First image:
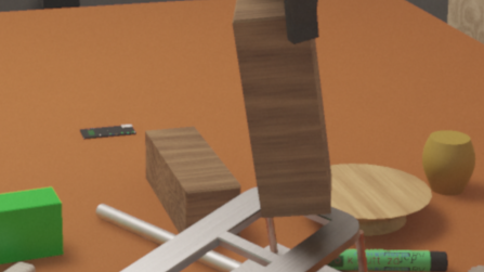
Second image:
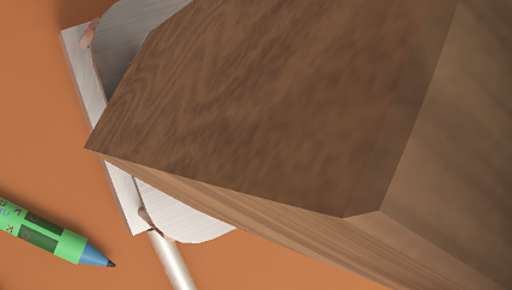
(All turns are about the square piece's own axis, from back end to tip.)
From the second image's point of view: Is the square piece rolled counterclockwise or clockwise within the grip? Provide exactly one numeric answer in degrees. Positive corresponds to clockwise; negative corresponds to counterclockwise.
30
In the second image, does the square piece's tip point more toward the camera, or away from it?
Away
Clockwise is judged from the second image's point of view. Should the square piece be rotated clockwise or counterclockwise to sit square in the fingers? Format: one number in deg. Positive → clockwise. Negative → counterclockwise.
-30
